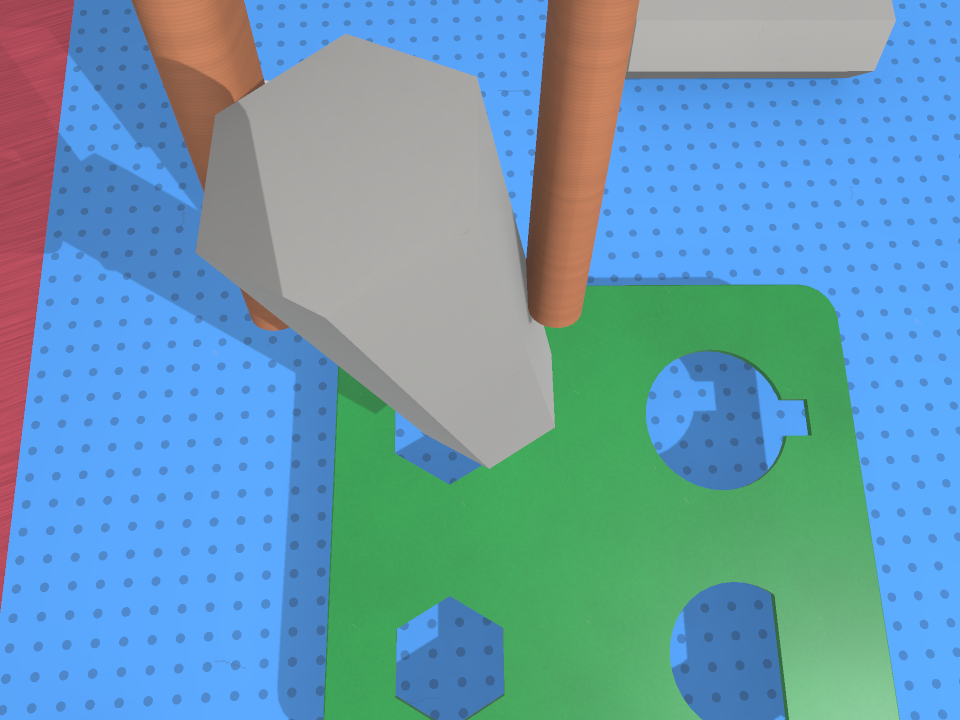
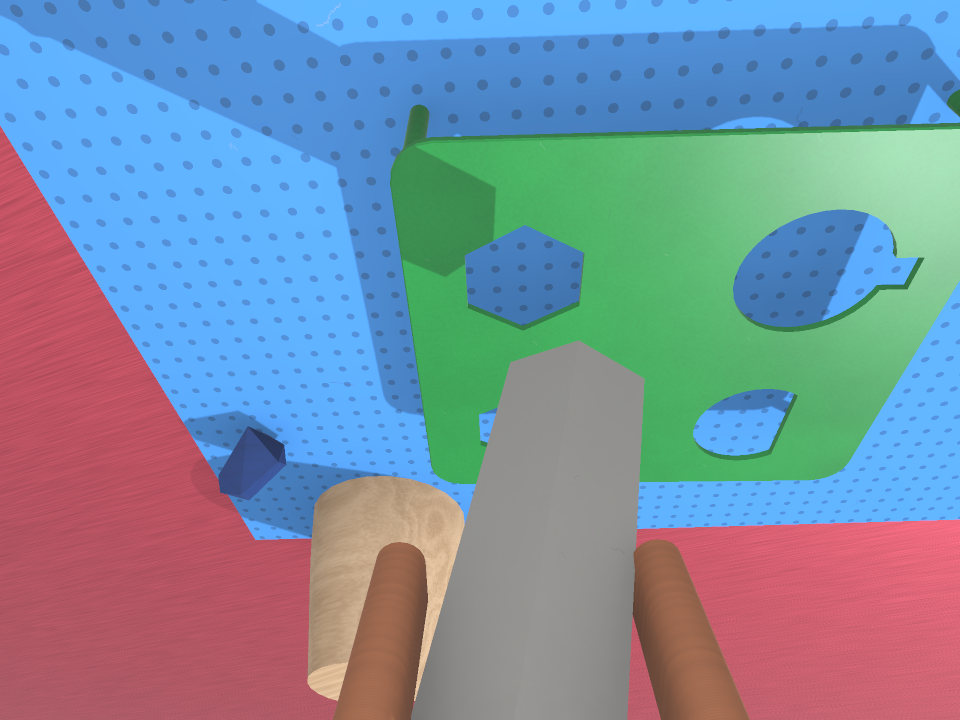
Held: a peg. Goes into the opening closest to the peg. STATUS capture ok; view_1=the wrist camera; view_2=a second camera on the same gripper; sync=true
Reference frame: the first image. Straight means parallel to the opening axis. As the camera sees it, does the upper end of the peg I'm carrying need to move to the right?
Yes
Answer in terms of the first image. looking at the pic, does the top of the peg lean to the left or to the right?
left
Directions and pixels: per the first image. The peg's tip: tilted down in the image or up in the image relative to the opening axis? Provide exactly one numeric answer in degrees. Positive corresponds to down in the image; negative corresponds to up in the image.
+4
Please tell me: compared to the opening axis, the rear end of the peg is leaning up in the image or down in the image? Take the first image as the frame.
up
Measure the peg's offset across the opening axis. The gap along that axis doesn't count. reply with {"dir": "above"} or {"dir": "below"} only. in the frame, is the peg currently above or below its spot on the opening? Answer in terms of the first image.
{"dir": "below"}
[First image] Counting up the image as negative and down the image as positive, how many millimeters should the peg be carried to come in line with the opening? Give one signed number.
-1 mm
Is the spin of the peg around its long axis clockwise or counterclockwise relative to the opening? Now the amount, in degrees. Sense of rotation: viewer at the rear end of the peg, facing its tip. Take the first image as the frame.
0 degrees
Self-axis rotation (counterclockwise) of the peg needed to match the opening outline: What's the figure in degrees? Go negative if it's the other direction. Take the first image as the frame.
0
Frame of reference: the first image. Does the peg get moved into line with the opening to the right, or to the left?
left
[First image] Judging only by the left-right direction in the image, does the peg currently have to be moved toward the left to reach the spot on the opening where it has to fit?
Yes
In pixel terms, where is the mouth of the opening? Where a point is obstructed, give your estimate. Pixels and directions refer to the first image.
[449, 420]
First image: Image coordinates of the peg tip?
[488, 394]
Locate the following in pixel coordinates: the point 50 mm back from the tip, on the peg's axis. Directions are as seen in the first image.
[428, 303]
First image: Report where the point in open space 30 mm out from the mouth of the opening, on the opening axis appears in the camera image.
[446, 399]
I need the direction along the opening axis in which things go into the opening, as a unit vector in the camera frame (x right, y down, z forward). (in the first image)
[-0.02, 0.25, 0.97]
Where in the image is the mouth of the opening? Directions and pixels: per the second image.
[523, 281]
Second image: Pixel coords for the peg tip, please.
[573, 397]
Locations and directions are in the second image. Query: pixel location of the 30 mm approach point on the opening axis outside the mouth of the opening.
[528, 363]
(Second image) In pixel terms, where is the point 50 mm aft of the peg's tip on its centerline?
[539, 608]
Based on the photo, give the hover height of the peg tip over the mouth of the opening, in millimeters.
40 mm
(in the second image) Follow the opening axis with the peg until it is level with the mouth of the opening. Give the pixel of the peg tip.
[560, 283]
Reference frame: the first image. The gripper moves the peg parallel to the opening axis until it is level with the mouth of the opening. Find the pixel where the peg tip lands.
[483, 423]
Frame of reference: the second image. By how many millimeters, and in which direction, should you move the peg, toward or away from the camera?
2 mm toward the camera
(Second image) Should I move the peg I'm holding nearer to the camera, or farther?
I should move it nearer.
